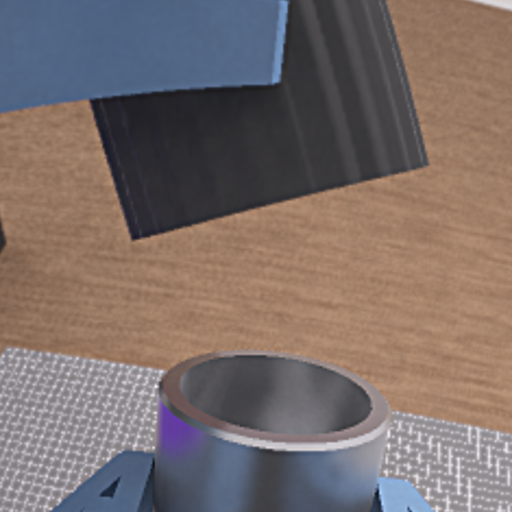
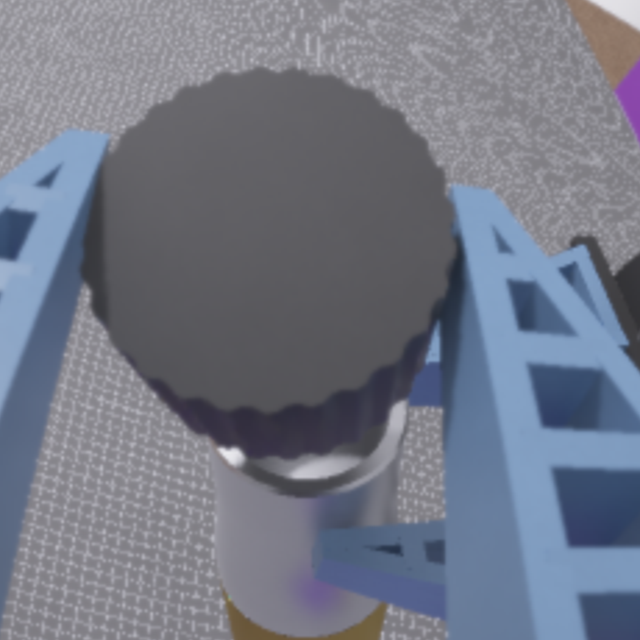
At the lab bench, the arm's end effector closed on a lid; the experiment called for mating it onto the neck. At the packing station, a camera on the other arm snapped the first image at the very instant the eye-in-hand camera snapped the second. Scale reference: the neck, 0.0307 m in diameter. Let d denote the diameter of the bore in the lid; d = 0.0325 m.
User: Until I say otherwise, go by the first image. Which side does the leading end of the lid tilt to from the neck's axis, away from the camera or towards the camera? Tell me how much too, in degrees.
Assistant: towards, 5°
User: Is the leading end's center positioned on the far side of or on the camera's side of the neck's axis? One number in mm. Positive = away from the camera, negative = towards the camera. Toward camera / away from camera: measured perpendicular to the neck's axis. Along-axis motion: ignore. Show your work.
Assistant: The first image: leading end at (279, 197), neck at (276, 389)
The second image: leading end at (283, 314), neck at (306, 406)
Let g be the gap along the axis, d the offset away from the first image's camera, and s the offset to the right in the first image
s ≈ -2.7 mm
In the first image it looks 23.6 mm out along the axis: 0.92 g + 0.39 d + 0.01 s = 23.6
In the second image it looks -2.8 mm across the axis (right is positive): -1.0 d - 0.07 s = -2.8
Solving: g = 24.4 mm, d = 3.0 mm
=> 3.0
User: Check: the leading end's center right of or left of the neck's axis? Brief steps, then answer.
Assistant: Leading end at (279, 197), neck at (276, 389)
Gap along the axis ≈ 24.3 mm
Pushed straight on, it lands at (257, 378)
Its miss has a component of 20.8 px left
Scale that way ≈ 7.59 px/mm
Offset = 20.8 / 7.59 = 2.7 mm
=> left
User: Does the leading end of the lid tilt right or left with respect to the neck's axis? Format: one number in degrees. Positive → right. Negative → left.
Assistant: 22
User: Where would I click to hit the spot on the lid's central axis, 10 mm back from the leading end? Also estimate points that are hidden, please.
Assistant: (257, 120)
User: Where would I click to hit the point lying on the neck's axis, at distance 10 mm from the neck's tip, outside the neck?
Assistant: (286, 316)
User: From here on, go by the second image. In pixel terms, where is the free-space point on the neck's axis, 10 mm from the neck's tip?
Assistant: (306, 365)
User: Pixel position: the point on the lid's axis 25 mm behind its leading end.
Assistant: (265, 231)
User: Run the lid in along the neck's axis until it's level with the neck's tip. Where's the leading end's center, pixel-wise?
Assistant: (287, 422)
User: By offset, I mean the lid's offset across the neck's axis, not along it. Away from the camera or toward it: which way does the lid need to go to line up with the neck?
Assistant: away
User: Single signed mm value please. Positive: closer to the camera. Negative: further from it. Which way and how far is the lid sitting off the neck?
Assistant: 2.9
